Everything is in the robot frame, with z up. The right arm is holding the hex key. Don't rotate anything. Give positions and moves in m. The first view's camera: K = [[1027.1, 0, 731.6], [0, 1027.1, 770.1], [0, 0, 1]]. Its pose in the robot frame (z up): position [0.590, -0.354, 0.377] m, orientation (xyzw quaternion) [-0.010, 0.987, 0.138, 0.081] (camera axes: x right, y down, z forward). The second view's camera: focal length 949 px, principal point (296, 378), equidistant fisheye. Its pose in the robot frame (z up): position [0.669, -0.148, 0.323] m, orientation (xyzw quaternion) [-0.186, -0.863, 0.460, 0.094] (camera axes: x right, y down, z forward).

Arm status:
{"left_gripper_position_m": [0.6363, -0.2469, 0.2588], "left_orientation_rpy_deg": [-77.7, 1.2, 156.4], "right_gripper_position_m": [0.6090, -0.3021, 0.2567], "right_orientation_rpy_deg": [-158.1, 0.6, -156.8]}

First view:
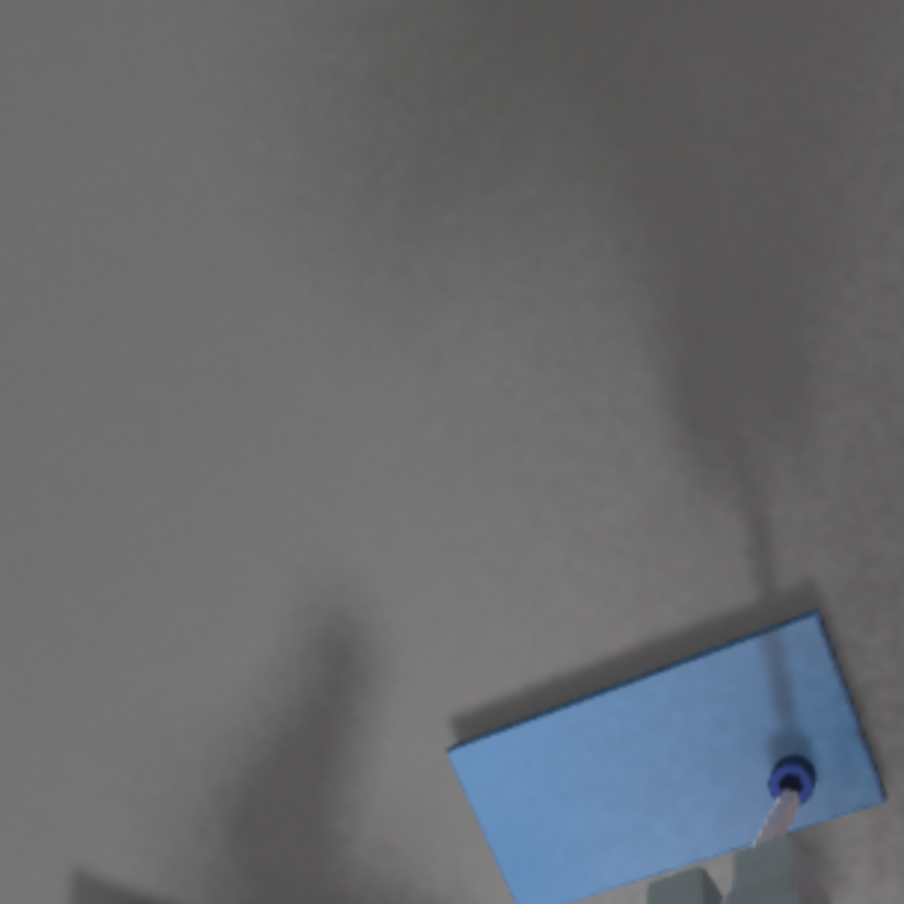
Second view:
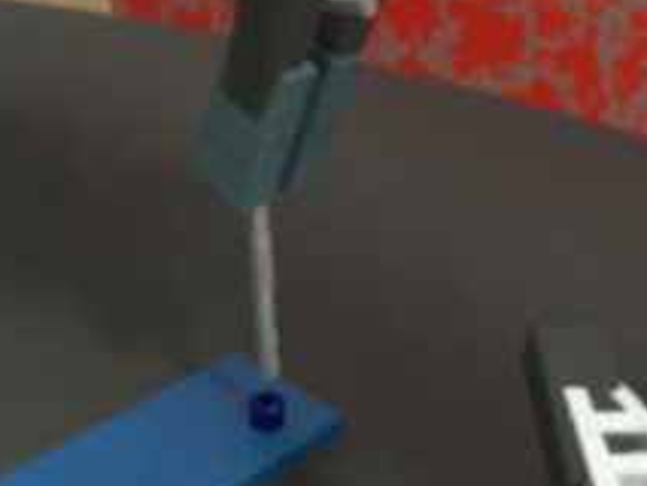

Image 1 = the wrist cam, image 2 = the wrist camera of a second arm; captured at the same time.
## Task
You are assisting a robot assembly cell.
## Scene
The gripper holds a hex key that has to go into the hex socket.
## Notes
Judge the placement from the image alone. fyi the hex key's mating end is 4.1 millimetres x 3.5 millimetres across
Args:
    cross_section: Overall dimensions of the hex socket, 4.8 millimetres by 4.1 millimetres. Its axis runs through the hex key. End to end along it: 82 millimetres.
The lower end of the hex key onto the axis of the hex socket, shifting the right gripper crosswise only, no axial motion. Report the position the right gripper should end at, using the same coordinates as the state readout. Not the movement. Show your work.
Now at [0.6090, -0.3021, 0.2567]
Move by [0.0004, -0.0007, 0.0000]
x: 0.6090 + 0.0004 = 0.6094
y: -0.3021 - 0.0007 = -0.3028
z: 0.2567 + 0.0000 = 0.2567
=> [0.6094, -0.3028, 0.2567]
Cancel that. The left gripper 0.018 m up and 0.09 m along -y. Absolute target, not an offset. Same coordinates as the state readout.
[0.6363, -0.3369, 0.2768]
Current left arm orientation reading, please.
[-77.7, 1.2, 156.4]
